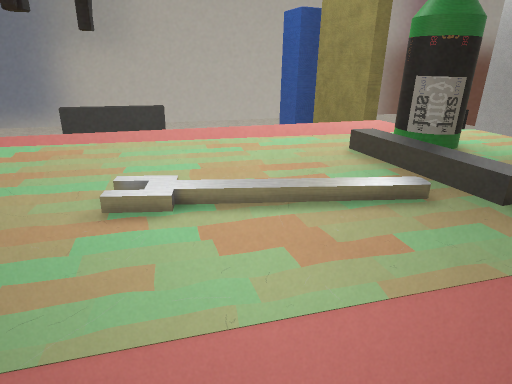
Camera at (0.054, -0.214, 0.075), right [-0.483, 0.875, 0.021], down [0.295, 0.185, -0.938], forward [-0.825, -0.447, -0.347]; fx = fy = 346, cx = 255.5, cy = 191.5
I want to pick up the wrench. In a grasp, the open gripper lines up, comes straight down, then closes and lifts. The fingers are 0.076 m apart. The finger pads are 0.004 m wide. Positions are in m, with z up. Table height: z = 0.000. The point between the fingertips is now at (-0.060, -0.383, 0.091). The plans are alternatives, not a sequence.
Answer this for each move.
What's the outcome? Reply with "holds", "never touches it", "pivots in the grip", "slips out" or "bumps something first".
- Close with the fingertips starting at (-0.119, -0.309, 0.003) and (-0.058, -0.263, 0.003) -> bumps something first
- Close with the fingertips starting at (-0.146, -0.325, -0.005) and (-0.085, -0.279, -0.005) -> bumps something first
